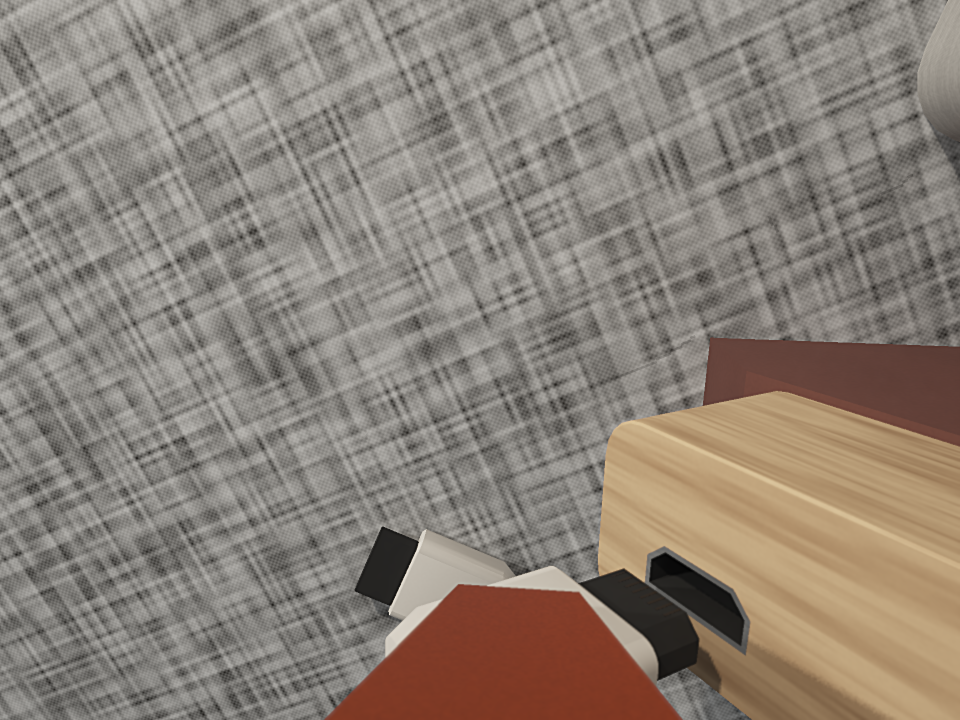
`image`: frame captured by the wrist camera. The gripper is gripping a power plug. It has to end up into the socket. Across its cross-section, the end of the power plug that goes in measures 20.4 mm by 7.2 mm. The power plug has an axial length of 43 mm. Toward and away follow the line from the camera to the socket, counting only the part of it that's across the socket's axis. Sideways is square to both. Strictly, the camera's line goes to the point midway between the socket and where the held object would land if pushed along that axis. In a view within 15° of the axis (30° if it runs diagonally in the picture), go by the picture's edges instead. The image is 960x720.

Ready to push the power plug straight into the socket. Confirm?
Yes. It's lined up and straight, so push it straight in.
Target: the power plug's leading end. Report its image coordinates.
(652, 607)
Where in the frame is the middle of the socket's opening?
(694, 591)
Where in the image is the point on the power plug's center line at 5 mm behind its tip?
(629, 616)
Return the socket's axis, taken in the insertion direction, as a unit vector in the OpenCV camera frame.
[0.86, -0.11, 0.49]
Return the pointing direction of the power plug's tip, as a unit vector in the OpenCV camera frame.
[0.86, -0.11, 0.49]
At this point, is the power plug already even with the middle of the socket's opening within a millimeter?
no
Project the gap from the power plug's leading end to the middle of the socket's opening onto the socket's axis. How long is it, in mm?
9.7 mm
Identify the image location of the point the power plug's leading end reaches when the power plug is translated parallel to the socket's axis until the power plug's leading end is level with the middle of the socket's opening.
(695, 591)
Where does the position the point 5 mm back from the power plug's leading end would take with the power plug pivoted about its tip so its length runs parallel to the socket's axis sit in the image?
(629, 616)
